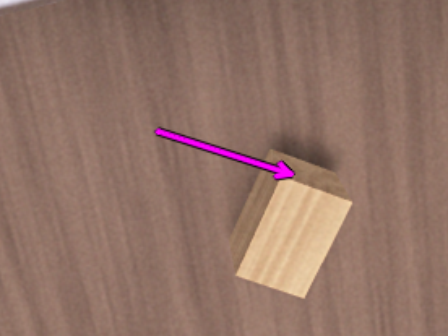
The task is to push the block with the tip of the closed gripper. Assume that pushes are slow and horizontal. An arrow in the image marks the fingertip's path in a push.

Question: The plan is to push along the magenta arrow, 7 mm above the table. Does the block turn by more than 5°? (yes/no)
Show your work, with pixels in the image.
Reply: The push goes from (158, 131) to (290, 174).
In the image, it goes mostly right.
The center of mass is at (286, 222). Projected to the push's height, it's at (284, 214).
The push's line passes above the center of mass.
Pushing right, above the center of mass, turns it clockwise.
Answer: yes
